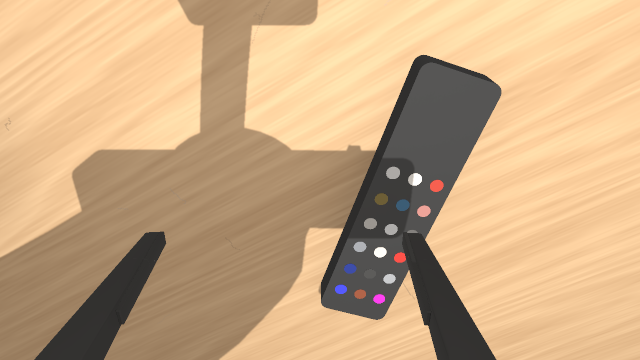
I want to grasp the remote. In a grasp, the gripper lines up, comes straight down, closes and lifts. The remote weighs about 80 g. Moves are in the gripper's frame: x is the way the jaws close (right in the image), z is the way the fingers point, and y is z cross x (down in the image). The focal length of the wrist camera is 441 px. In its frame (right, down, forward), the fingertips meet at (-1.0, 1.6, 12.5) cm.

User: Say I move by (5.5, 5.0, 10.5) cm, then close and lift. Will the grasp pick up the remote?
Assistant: Yes.

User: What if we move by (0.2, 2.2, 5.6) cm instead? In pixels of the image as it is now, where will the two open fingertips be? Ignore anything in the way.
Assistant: (219, 201) and (379, 202)

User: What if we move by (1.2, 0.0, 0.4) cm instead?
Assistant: (209, 229) and (440, 230)

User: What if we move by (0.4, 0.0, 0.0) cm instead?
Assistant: (178, 236) and (415, 237)

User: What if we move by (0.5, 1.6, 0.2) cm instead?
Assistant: (193, 277) and (413, 278)
